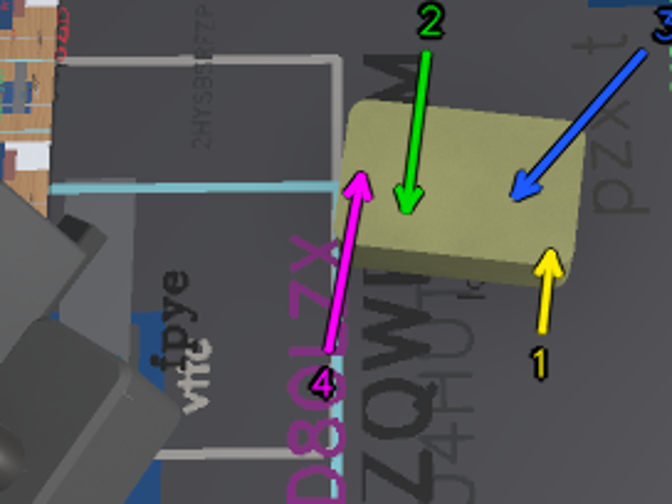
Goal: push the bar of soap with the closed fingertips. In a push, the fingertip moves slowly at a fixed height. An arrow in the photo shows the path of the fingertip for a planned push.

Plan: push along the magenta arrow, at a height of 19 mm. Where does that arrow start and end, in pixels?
From (328, 349) to (361, 176)

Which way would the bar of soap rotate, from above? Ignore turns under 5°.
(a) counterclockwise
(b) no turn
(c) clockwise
c
